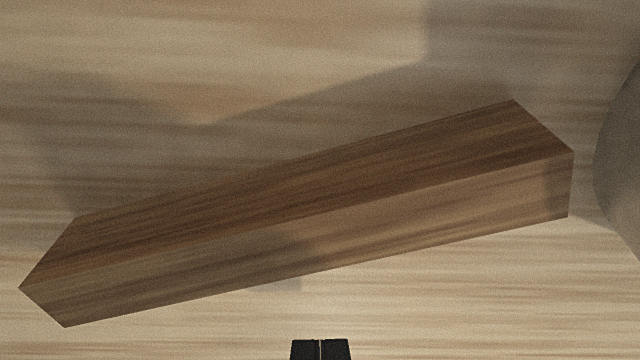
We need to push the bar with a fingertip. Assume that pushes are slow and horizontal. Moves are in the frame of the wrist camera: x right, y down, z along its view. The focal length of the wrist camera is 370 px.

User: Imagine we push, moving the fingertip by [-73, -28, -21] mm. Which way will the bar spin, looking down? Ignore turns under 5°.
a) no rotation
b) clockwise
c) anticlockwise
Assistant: b

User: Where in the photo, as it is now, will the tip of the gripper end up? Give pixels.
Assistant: [56, 280]

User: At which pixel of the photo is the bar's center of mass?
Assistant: [280, 217]

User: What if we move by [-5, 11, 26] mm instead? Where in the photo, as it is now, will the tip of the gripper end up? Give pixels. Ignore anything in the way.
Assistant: [306, 345]
